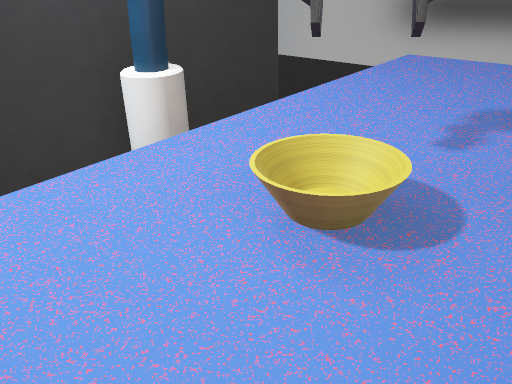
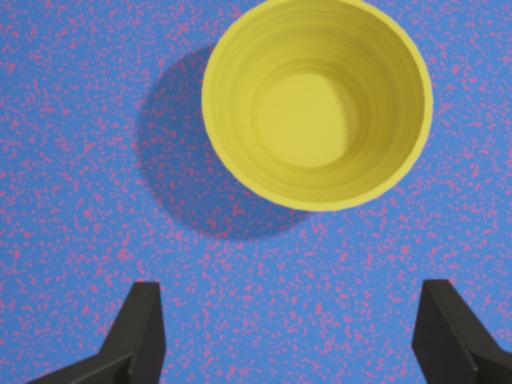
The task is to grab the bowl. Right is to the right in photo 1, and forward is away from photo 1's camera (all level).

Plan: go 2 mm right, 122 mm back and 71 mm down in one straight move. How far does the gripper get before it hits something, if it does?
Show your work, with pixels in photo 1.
Path of the gripper's tip: (365, 29) to (402, 182)
Height above the table: 107 mm to 36 mm
Nothing is in the way.
Answer: All the way
